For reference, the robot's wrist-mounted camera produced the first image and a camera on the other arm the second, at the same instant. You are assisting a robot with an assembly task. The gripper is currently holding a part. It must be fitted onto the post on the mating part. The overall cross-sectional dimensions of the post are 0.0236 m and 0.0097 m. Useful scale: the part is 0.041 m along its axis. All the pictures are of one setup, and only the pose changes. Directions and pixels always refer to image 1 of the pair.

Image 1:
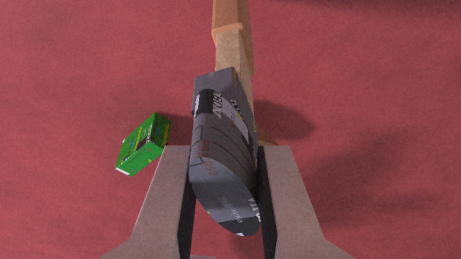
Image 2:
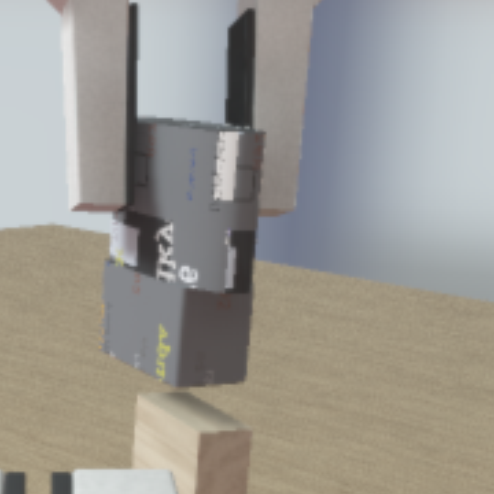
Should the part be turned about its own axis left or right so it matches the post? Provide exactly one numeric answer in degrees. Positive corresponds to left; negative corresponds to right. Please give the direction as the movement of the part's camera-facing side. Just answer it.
-4

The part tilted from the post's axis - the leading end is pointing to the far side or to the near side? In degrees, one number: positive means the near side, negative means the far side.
0

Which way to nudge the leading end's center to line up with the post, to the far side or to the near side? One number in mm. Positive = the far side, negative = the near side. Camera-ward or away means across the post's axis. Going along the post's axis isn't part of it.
6.8
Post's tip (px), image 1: (235, 105)

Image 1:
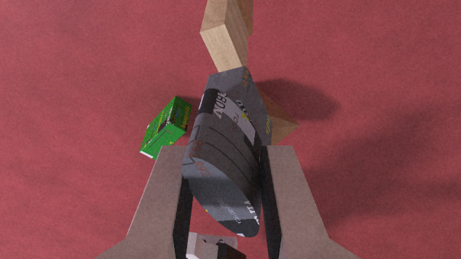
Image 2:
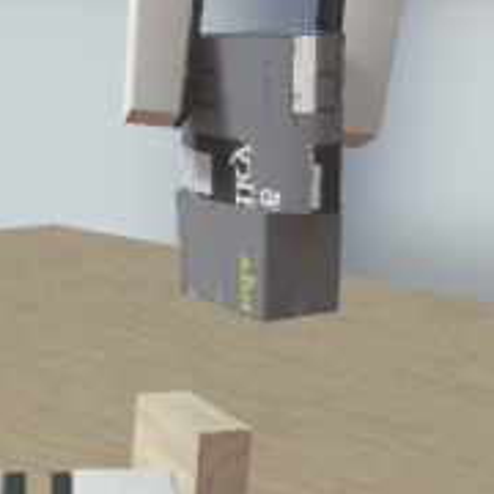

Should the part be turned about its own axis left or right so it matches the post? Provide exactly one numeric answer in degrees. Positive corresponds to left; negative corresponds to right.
-2

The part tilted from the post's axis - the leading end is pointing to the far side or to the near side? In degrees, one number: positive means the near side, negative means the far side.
2

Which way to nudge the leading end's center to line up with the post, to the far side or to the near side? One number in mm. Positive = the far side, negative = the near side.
-4.5
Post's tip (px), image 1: (224, 55)

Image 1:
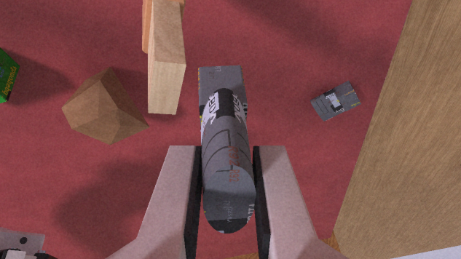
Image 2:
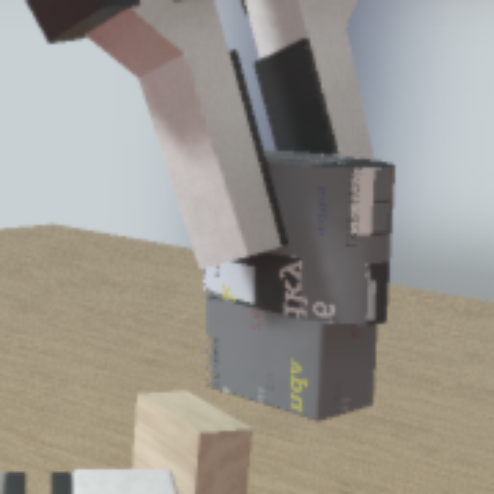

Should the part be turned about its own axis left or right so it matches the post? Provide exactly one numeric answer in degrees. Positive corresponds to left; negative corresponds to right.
-15

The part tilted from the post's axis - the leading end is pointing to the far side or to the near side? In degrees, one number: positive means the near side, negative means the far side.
-1

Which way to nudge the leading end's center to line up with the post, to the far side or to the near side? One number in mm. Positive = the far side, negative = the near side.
-4.4
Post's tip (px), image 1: (165, 90)

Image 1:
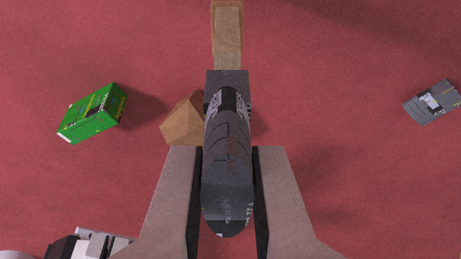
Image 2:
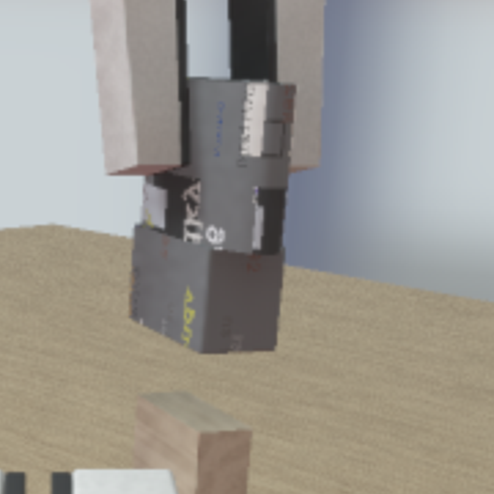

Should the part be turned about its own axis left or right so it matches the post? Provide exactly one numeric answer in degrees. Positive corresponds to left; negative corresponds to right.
0

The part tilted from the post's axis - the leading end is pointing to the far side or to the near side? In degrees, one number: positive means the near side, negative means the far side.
0

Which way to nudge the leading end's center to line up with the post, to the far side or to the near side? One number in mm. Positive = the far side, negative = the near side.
0.0
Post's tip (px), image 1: (227, 79)

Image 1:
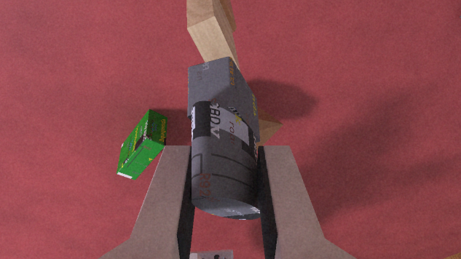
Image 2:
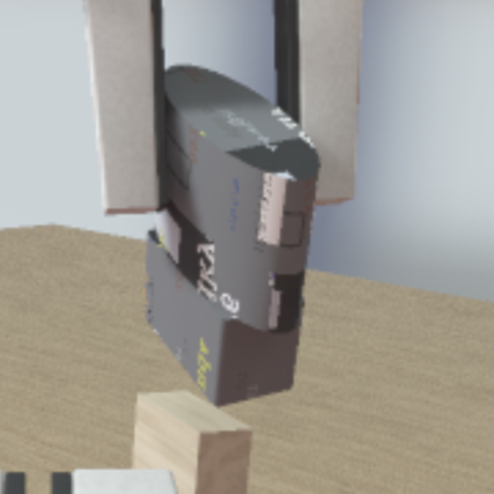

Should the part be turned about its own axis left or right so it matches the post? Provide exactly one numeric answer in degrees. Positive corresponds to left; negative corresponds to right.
0

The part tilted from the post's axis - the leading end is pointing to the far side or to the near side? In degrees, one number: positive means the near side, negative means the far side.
22

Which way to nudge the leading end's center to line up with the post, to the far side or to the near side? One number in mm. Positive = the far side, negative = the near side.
-5.2
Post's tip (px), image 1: (215, 52)

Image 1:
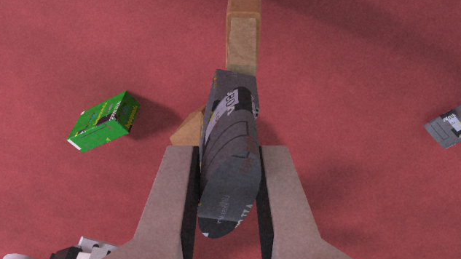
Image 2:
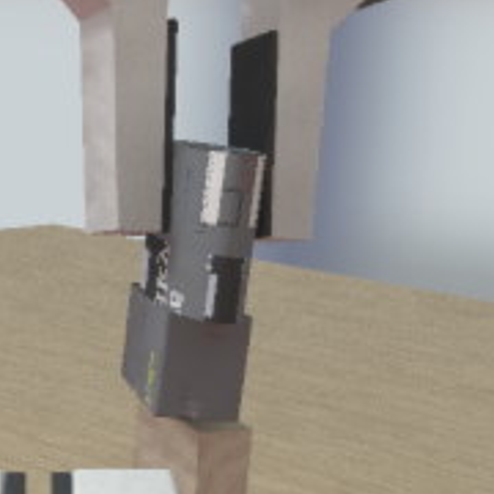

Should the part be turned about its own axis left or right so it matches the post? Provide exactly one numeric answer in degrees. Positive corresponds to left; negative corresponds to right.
13

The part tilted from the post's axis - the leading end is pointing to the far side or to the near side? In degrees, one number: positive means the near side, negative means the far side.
-1

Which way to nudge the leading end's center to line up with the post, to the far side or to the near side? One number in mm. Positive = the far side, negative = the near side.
-2.7
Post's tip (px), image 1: (240, 93)
